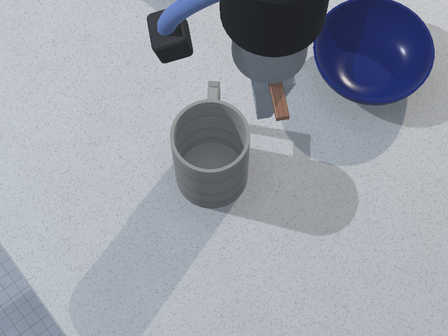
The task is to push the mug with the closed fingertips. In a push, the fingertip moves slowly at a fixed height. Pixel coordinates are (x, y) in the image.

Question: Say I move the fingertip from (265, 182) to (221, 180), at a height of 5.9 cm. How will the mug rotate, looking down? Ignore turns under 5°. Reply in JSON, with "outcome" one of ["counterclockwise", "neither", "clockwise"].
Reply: {"outcome": "clockwise"}
